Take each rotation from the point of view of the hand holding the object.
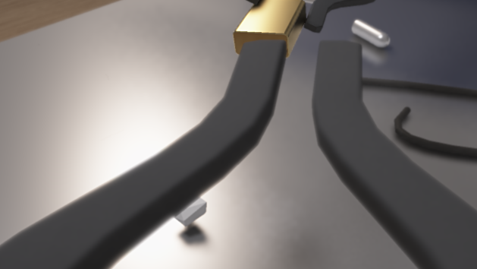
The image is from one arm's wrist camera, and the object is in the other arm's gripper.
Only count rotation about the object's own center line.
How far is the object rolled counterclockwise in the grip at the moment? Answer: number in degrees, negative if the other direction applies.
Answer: -26
